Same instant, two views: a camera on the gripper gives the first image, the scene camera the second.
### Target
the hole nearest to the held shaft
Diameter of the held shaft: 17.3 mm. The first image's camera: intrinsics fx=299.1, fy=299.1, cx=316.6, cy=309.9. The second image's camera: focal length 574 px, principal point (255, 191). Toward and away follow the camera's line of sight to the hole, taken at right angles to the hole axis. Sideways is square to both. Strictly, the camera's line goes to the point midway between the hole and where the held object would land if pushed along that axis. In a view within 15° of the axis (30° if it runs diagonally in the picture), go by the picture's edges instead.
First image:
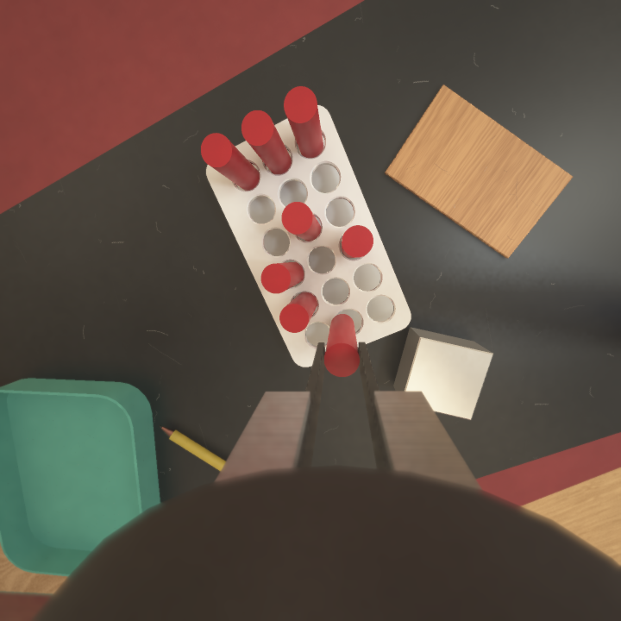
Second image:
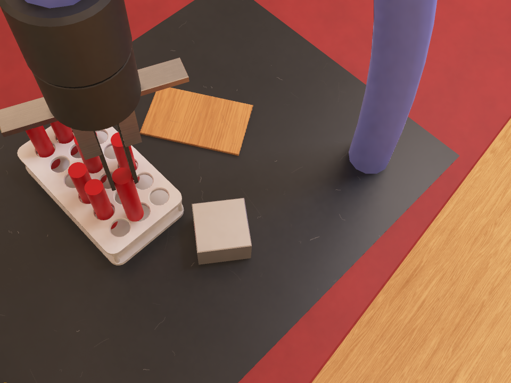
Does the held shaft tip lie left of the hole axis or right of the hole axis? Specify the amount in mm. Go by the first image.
left, 5 mm
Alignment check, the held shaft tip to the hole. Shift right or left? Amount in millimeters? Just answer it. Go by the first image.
right, 5 mm
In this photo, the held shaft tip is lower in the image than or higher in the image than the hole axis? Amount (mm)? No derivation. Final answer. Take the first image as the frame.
lower, 2 mm
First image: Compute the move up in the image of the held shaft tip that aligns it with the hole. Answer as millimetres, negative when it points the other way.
2
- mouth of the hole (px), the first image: (348, 322)
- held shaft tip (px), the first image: (342, 325)
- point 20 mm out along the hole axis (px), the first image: (349, 328)
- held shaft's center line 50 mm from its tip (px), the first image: (342, 344)
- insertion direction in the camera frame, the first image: [0.08, -0.17, 0.98]
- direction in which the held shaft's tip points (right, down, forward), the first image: [0.09, -0.17, 0.98]
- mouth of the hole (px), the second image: (139, 211)
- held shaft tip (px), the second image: (135, 213)
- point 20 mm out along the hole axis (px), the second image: (136, 202)
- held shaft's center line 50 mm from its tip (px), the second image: (127, 190)
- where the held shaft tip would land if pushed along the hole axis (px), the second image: (135, 214)
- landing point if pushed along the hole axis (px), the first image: (342, 324)
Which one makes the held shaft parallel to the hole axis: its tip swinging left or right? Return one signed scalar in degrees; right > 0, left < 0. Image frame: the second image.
0
